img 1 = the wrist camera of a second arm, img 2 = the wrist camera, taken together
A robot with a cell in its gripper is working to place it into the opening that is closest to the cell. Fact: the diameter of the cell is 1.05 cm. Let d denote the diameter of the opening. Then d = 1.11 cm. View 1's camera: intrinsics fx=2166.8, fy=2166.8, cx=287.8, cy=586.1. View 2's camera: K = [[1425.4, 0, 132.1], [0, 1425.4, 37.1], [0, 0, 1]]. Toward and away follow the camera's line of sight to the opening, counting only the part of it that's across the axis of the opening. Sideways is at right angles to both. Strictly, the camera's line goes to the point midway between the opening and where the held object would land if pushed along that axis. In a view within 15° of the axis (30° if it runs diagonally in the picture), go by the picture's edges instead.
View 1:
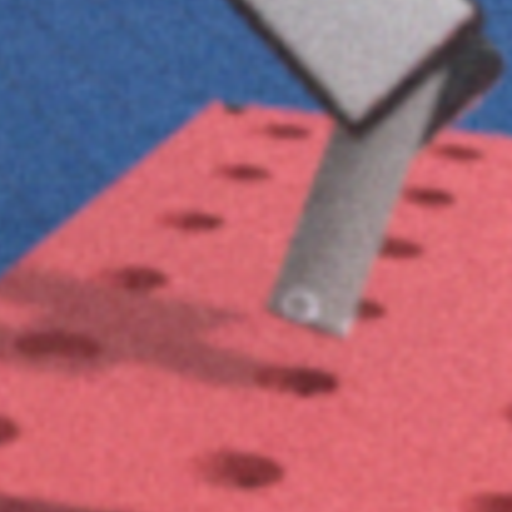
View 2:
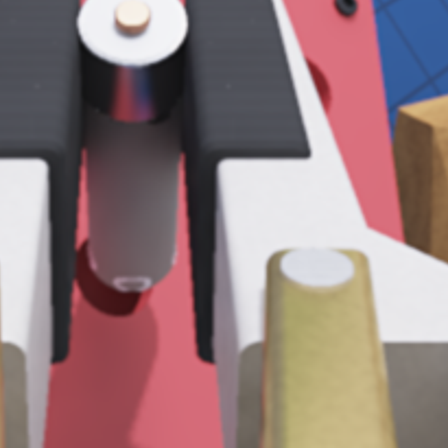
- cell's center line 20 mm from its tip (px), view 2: [132, 160]
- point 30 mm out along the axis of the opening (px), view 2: [235, 190]
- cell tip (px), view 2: [132, 253]
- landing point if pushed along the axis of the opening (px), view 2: [108, 270]
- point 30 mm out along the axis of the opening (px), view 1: [314, 137]
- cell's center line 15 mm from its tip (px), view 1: [347, 209]
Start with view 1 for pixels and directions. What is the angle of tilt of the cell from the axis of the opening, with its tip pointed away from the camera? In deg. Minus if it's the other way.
-23
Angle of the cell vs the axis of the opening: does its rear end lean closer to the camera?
no
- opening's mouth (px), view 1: [296, 380]
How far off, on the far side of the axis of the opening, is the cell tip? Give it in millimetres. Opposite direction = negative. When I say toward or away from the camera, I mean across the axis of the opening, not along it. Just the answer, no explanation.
1
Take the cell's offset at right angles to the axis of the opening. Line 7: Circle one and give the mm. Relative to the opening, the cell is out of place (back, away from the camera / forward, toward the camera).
Back, away from the camera, 1 mm
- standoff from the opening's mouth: 7 mm
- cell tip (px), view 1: [303, 325]
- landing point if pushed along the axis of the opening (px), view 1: [299, 378]
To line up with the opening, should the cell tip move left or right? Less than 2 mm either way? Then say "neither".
neither
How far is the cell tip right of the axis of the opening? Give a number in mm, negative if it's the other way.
0
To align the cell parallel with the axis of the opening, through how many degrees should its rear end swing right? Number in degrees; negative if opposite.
-16
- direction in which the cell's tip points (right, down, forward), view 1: [-0.35, 0.94, 0.04]
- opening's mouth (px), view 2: [114, 273]
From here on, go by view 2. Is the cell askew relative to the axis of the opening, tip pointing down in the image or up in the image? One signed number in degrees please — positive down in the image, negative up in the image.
24
